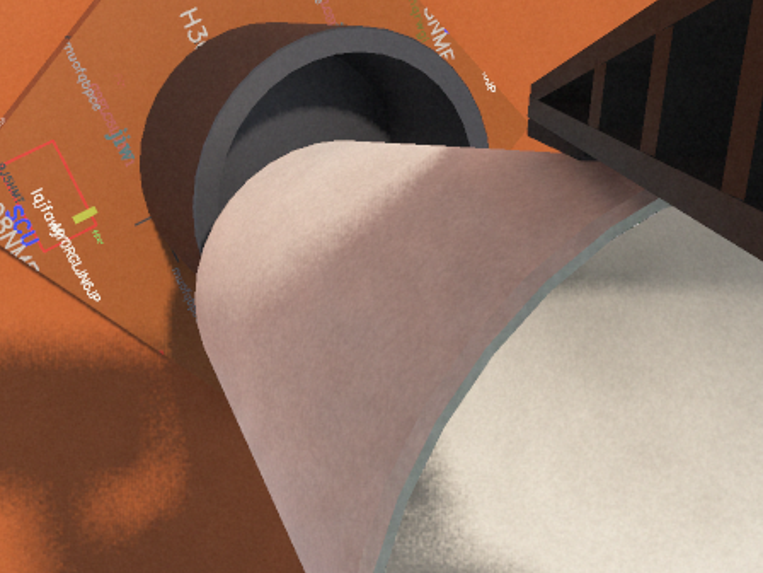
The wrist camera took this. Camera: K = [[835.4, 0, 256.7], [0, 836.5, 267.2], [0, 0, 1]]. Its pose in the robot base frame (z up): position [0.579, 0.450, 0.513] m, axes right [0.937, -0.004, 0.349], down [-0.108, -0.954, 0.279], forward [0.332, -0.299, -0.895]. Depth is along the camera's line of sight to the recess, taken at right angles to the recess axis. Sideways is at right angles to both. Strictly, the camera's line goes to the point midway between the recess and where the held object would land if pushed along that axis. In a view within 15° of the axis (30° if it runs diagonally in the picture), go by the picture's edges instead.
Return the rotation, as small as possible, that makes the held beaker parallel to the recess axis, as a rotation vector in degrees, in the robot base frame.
[0, 0, 0]
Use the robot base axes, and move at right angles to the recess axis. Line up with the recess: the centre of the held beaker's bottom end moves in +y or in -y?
+y
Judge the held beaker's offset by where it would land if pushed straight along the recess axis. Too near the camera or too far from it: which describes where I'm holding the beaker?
Too near the camera.
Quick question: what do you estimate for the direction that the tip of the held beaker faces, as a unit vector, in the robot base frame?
[0.00, 0.00, -1.00]
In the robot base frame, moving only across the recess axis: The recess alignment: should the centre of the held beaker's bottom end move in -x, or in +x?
+x
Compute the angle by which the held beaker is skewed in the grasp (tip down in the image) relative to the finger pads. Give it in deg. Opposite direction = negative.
0
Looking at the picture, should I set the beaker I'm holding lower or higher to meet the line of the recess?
higher
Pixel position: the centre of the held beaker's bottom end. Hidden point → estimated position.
(333, 284)
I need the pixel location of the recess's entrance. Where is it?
(352, 197)
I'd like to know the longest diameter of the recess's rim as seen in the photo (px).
285 px
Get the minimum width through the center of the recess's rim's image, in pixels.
246 px
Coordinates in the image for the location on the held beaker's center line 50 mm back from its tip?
(496, 397)
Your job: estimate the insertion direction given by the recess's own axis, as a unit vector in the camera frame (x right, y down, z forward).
[-0.35, -0.28, 0.89]
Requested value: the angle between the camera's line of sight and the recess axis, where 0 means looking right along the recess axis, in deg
30 degrees
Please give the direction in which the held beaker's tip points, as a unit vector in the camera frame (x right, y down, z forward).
[-0.35, -0.28, 0.89]
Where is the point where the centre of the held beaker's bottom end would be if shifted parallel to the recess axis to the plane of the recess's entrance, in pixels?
(308, 267)
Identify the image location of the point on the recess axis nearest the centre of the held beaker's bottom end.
(380, 210)
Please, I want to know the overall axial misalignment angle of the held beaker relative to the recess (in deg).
0 degrees
